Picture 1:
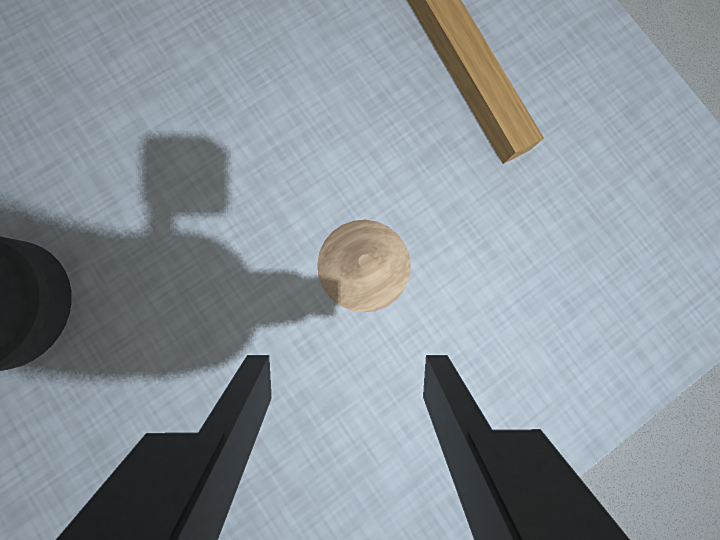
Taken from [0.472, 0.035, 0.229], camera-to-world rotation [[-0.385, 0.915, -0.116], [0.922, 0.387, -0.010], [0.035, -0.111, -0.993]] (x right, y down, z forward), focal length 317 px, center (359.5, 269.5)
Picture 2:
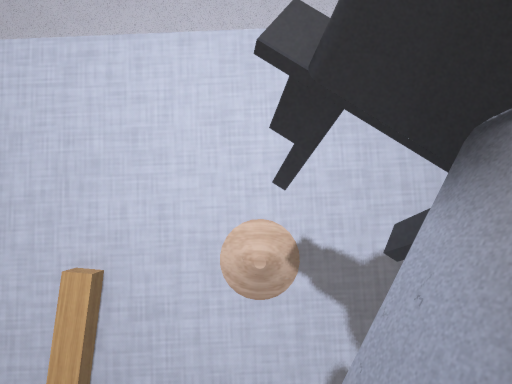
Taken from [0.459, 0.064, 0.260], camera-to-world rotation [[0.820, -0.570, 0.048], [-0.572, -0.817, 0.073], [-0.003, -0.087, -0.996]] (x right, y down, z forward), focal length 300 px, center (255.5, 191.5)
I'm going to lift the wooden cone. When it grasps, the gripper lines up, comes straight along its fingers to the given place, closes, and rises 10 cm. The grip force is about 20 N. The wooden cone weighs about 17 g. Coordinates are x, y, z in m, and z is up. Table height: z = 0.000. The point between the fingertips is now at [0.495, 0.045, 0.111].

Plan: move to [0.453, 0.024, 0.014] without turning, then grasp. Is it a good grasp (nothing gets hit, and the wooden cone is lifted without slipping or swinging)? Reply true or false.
false
